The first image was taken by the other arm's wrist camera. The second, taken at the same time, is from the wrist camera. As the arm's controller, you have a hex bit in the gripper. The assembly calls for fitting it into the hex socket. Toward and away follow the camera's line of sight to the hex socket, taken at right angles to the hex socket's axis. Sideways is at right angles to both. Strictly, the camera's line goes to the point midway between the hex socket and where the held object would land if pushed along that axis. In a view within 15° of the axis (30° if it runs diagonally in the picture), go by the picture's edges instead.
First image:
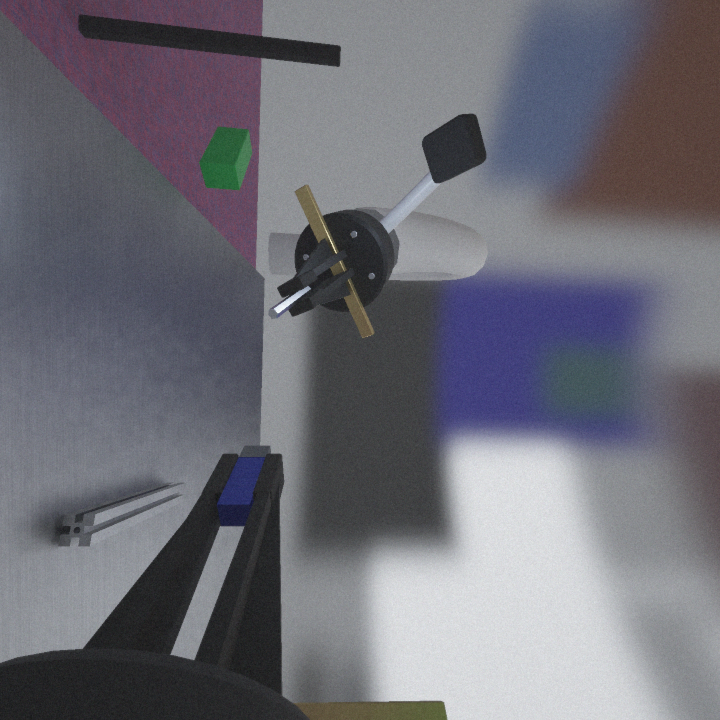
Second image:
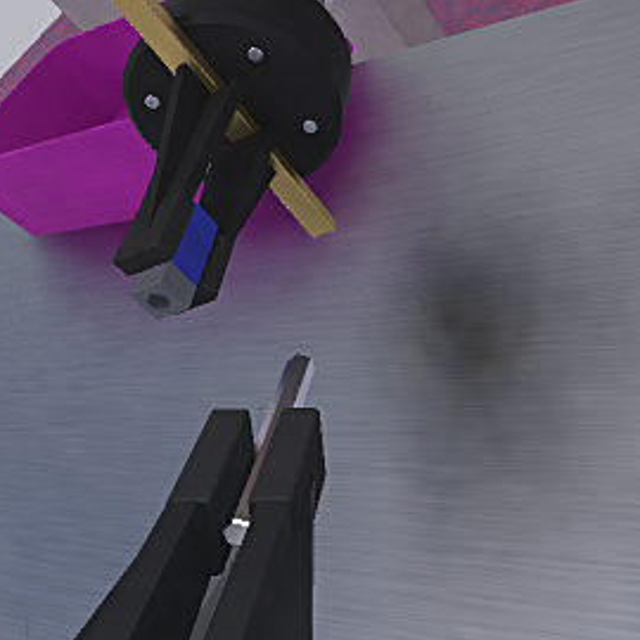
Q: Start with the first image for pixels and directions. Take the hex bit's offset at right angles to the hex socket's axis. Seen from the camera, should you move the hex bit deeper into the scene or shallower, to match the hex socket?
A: Deeper
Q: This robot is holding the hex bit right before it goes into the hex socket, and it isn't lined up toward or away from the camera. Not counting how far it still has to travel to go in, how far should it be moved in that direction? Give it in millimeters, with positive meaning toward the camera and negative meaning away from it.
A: -49 mm
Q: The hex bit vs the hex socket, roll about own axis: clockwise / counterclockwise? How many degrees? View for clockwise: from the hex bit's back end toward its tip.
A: 13.3° clockwise
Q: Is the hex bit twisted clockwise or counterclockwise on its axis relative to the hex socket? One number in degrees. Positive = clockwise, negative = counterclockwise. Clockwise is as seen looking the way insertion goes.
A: 13.3
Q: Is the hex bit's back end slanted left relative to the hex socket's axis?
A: no
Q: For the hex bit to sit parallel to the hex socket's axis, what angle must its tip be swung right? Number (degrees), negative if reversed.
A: 10.8
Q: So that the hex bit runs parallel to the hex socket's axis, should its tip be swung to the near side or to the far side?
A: near side
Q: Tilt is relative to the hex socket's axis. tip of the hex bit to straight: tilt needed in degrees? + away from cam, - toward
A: -13.0°
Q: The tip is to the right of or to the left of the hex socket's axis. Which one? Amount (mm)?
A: 25 mm left
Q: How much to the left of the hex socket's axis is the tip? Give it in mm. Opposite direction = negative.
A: 25
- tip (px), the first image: (272, 314)
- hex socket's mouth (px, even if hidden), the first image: (258, 455)
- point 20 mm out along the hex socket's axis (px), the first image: (268, 430)
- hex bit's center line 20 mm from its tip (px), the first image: (288, 302)
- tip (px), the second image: (301, 364)
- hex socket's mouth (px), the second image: (159, 302)
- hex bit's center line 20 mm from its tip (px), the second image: (279, 425)
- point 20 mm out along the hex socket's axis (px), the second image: (136, 359)
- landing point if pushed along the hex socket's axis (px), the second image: (327, 231)
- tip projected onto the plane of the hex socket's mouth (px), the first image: (250, 341)
